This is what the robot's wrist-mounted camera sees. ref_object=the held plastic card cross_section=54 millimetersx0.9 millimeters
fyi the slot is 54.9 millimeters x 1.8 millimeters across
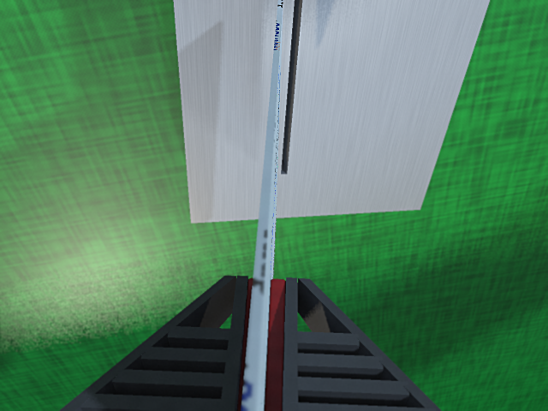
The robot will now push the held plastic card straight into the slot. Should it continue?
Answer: No. Tilt the held plastic card's rear end 8° right and 8° farther from the camera, pivoting on its leading end. Shift the held plastic card 5.1 mm right and 2.5 mm farther from the camera. Then guide it straight in.
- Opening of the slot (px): (291, 87)
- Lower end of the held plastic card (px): (277, 122)
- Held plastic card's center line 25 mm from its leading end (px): (273, 190)
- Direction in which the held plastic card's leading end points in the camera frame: [0.03, -0.61, 0.79]
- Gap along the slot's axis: 15.4 mm
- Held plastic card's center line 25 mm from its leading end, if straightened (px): (295, 200)
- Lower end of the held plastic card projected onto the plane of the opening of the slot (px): (268, 84)
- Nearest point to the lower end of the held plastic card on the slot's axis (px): (302, 124)
